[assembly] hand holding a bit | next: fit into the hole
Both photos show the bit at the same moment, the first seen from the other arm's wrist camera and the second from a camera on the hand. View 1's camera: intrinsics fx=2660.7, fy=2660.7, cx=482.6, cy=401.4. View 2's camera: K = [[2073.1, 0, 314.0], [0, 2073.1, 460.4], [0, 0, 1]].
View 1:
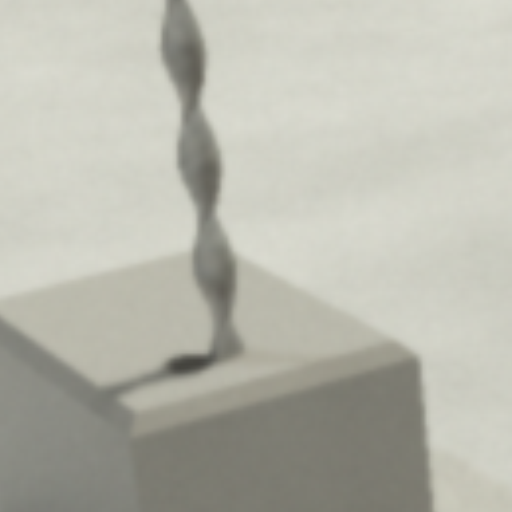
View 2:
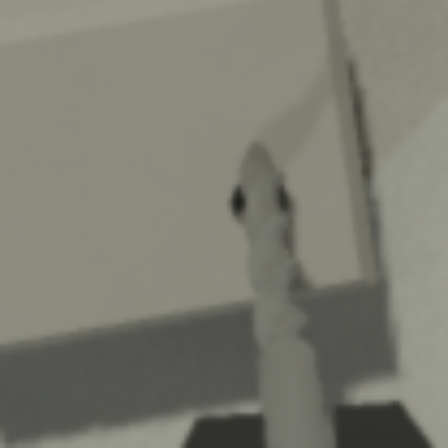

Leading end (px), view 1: [226, 353]
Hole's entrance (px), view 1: [188, 363]
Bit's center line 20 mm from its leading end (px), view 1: [188, 83]
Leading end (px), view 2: [261, 162]
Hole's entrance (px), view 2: [259, 202]
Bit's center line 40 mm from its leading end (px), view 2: [294, 422]
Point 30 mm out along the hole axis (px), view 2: [315, 385]
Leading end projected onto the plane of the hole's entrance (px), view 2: [261, 161]
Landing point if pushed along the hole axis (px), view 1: [227, 355]

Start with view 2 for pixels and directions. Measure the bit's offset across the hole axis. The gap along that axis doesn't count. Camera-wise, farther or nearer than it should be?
Nearer

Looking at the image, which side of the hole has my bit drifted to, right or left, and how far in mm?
Right, 0.9 mm

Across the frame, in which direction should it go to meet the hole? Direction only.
left

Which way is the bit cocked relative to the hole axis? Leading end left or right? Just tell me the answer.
Right

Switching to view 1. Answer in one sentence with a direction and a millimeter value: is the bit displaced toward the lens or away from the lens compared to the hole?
It is displaced 0.6 mm away from the lens.

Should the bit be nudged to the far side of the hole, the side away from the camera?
No
